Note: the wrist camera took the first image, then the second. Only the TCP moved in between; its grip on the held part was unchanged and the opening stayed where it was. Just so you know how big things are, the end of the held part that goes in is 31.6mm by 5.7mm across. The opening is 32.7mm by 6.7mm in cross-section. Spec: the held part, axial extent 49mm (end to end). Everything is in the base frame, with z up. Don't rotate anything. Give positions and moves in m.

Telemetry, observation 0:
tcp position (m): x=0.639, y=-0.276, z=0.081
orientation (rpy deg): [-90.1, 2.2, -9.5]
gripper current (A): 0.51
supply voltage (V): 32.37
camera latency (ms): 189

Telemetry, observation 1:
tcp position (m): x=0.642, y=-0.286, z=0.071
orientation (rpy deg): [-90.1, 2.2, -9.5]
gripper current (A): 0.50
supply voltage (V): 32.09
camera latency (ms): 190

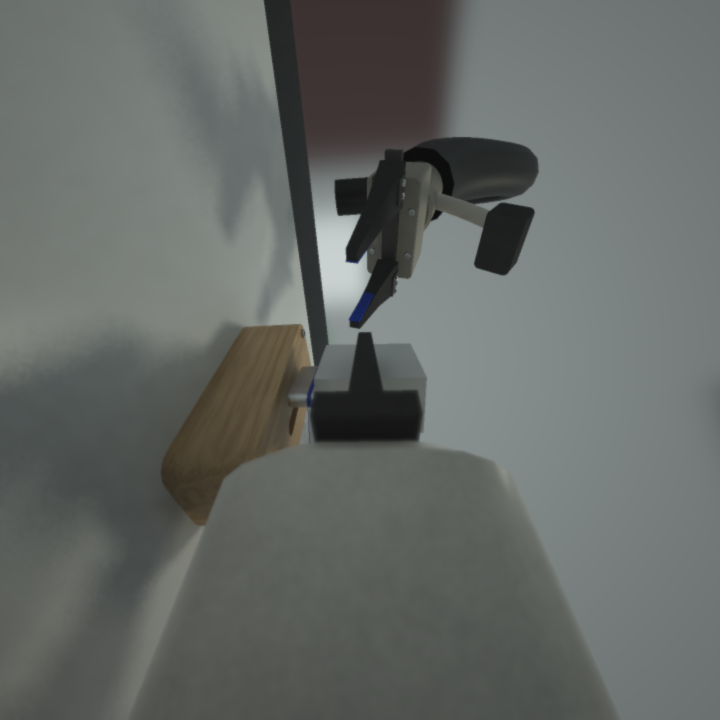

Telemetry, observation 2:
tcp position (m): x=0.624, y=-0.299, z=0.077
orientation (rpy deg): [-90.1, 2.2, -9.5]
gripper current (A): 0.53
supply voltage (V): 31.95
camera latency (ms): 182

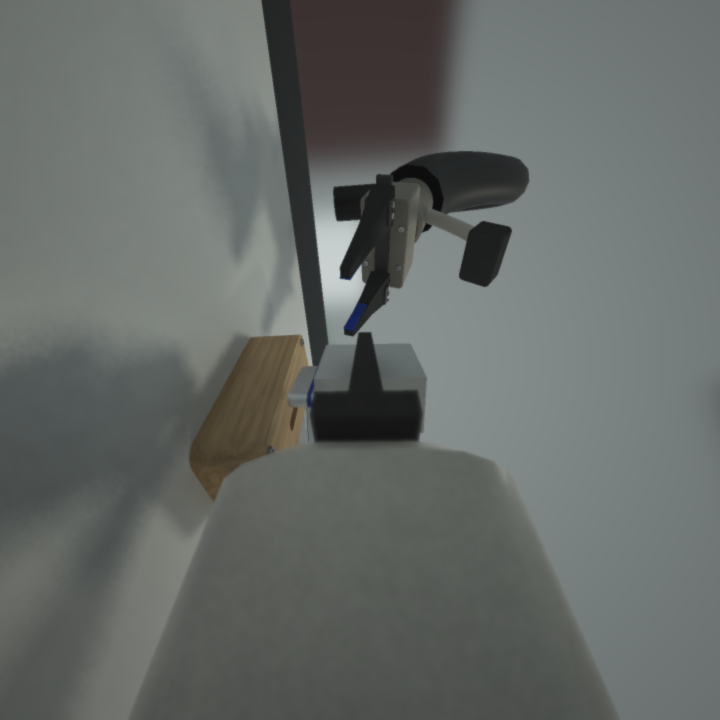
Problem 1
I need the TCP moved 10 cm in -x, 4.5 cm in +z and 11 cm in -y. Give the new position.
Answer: x=0.524, y=-0.409, z=0.122
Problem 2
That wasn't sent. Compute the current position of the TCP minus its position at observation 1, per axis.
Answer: x=-0.018, y=-0.013, z=0.006
